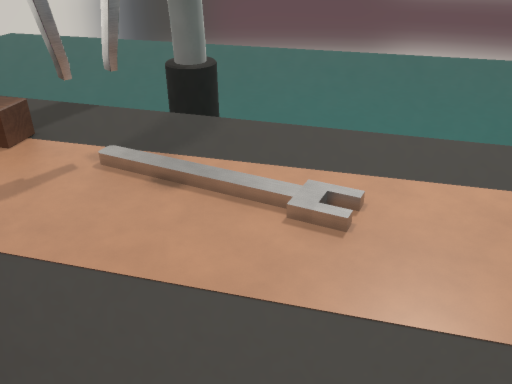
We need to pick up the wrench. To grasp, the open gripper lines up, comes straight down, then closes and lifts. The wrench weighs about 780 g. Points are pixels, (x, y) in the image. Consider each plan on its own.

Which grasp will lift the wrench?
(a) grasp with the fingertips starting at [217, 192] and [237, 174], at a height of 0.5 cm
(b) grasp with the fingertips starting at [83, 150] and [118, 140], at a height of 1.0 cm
(a)

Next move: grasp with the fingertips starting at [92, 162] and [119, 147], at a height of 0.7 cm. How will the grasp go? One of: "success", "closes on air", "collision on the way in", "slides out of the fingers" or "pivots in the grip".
pivots in the grip

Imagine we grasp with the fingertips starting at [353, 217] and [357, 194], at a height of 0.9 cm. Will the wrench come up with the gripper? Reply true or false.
false

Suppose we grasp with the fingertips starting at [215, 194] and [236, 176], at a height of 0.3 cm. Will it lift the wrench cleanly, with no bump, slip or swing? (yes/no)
yes

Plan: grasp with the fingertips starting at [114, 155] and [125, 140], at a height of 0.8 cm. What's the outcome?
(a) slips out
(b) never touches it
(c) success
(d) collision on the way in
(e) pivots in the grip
d
